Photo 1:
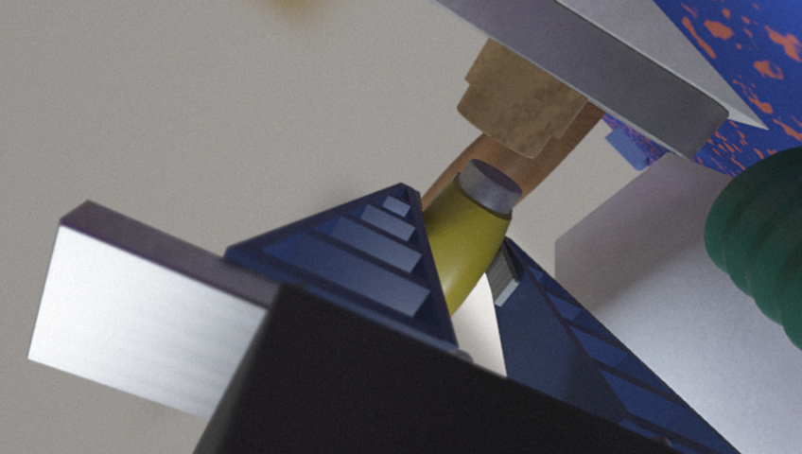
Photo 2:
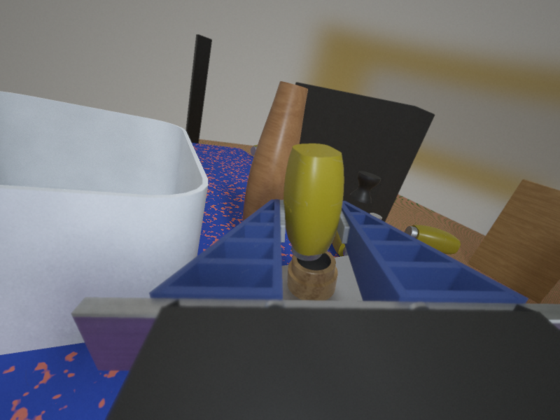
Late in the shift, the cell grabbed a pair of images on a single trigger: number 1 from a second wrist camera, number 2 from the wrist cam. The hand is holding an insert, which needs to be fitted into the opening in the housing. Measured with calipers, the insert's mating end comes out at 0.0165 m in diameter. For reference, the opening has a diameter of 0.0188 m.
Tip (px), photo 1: [497, 175]
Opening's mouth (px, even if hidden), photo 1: [495, 132]
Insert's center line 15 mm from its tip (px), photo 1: [466, 220]
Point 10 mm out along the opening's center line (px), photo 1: [474, 164]
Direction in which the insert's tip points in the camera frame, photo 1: [0.49, -0.78, -0.40]
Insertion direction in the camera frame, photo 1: [0.49, -0.78, -0.40]
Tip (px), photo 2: [306, 251]
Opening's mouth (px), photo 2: [313, 259]
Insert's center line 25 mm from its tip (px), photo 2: [310, 209]
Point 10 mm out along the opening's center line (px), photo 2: [315, 244]
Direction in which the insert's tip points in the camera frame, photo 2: [-0.03, 0.89, 0.46]
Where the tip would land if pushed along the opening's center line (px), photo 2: [305, 264]
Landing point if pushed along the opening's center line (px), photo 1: [516, 147]

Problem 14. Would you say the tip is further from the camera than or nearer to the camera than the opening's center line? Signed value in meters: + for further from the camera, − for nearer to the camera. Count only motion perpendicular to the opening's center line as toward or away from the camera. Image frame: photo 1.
-0.0029

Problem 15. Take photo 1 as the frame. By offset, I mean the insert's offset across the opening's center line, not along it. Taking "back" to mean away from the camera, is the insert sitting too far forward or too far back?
too far forward
